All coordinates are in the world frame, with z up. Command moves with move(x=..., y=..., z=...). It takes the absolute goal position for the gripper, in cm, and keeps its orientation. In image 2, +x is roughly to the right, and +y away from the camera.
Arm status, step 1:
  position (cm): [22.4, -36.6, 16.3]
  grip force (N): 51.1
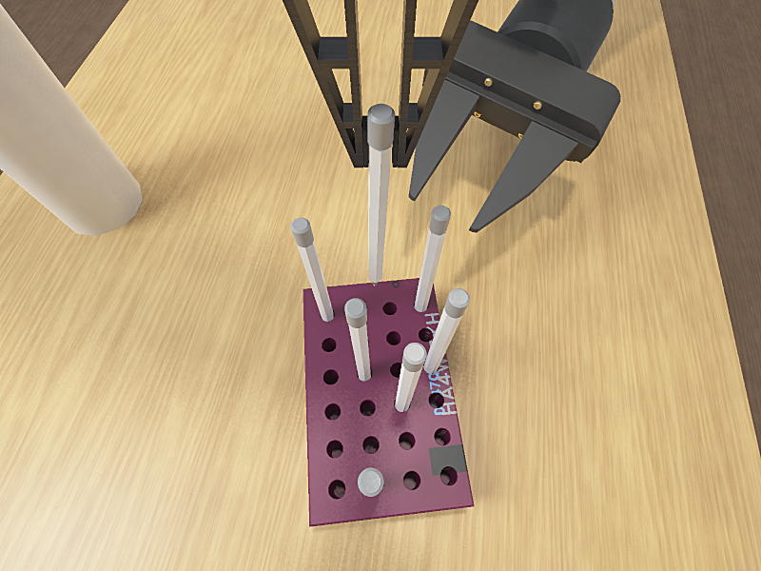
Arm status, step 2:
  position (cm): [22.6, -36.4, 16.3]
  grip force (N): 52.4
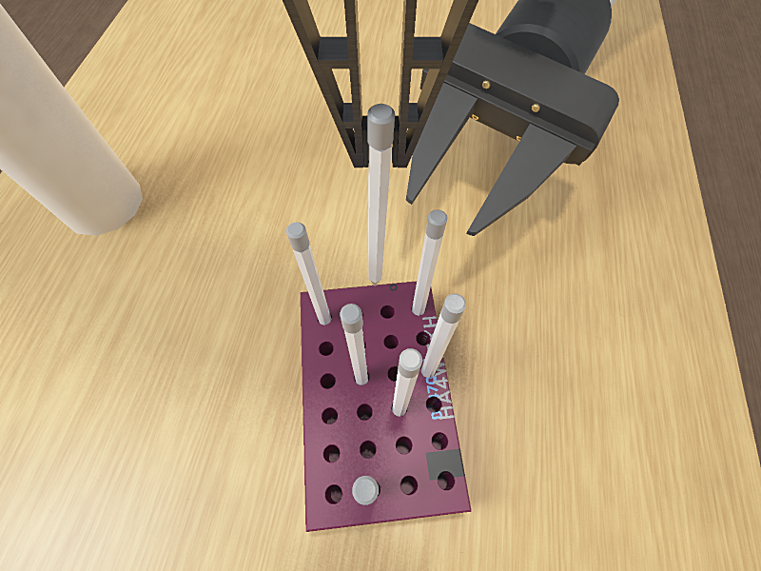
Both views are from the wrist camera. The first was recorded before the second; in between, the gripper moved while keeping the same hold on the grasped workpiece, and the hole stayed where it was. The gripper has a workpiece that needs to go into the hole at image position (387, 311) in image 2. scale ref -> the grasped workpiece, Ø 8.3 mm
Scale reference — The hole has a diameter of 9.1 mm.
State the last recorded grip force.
52.4 N
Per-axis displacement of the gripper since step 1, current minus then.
[0.2, 0.2, 0.0]
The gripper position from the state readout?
[22.6, -36.4, 16.3]
